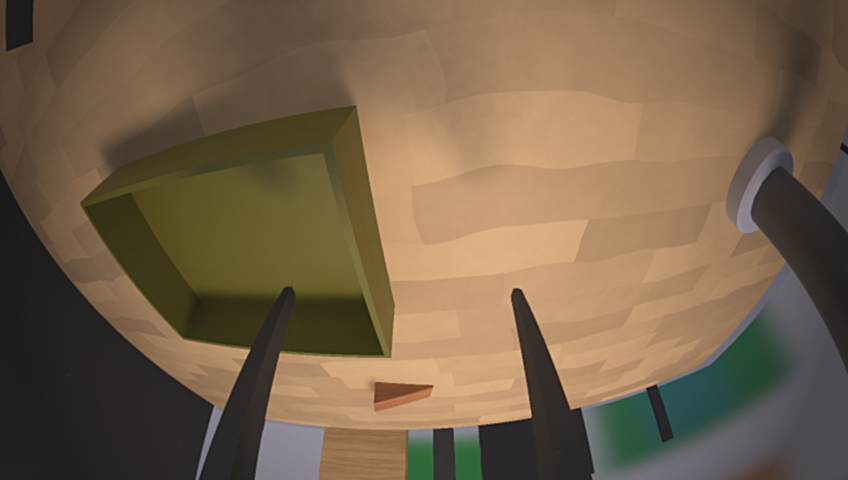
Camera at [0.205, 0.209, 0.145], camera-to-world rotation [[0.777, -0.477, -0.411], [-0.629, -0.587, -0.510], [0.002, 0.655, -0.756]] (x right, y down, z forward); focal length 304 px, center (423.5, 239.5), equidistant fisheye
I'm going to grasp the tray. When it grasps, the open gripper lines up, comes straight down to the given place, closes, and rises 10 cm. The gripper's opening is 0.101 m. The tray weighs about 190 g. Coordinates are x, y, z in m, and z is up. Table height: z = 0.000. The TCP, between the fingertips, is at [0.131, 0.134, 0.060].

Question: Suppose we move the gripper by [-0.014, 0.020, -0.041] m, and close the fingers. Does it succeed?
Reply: Yes
